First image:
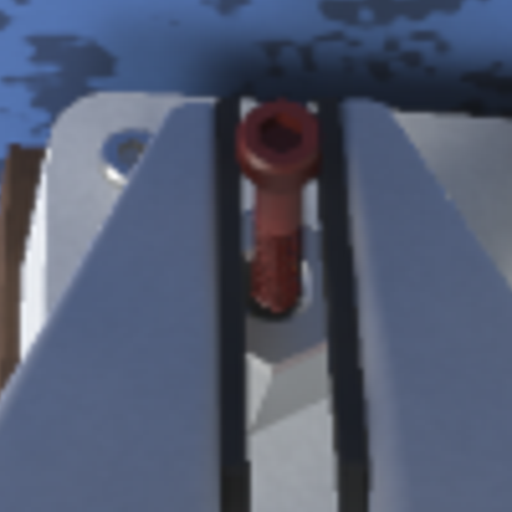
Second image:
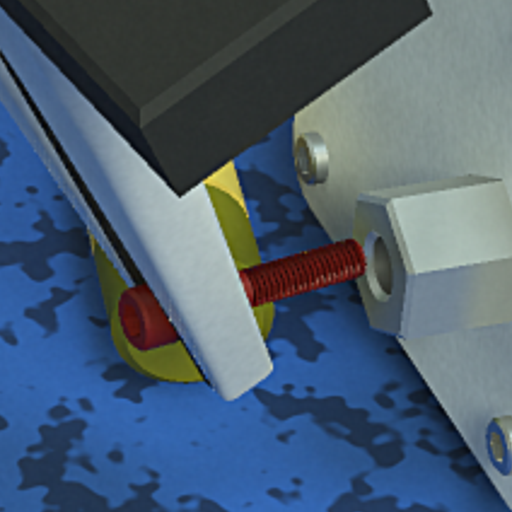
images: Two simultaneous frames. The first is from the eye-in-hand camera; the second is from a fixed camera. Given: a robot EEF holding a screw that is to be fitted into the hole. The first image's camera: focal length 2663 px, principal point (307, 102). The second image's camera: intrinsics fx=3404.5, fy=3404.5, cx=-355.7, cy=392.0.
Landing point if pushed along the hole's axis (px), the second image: (379, 253)
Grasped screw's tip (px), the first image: (277, 288)
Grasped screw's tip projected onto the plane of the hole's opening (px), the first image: (272, 301)

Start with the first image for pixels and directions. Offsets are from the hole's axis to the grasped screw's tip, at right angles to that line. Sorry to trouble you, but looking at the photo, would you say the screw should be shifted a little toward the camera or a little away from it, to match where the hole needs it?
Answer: away

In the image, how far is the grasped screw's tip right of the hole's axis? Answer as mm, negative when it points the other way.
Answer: 0.4

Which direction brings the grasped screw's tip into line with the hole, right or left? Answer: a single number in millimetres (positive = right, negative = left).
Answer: -0.4
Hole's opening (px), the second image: (378, 266)

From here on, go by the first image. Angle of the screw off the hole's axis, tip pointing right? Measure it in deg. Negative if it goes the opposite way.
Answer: 9

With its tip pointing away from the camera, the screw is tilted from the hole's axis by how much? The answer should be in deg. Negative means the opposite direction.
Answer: 4

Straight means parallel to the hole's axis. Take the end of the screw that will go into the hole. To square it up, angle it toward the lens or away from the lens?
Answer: Toward the lens
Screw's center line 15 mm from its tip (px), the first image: (280, 164)
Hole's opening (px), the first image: (270, 284)
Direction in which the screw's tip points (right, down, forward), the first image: [-0.02, 0.51, 0.86]
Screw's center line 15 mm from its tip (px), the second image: (174, 309)
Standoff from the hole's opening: 1.8 mm
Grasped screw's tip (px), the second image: (356, 257)

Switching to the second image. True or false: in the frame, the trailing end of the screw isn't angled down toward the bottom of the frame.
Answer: False

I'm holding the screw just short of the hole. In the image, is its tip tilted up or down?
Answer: Up
